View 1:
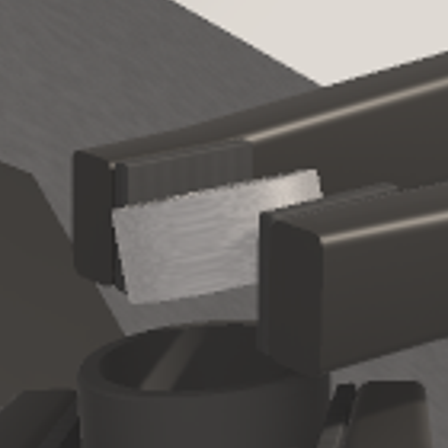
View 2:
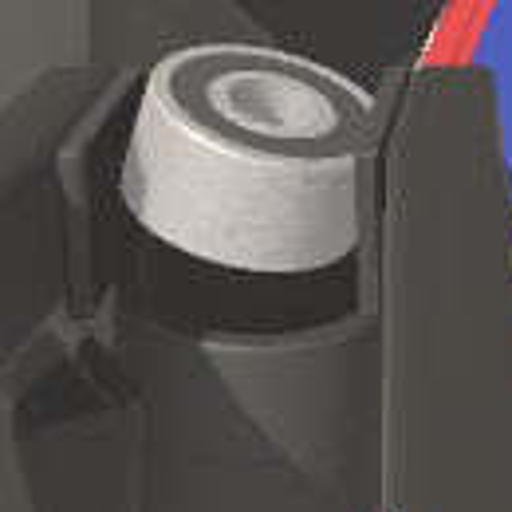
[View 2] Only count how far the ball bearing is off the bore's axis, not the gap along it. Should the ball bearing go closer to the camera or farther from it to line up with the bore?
Farther

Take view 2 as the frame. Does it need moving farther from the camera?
Yes.

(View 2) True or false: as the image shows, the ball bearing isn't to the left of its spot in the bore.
False

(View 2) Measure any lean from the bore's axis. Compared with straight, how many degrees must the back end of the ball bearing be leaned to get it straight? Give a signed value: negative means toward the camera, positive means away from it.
+2.4°

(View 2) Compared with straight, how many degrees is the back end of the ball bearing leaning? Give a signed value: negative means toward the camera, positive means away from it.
-2.4°

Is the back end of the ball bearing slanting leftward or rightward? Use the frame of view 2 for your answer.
It slants rightward.

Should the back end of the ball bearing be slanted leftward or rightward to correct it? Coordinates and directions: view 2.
It should be slanted leftward.
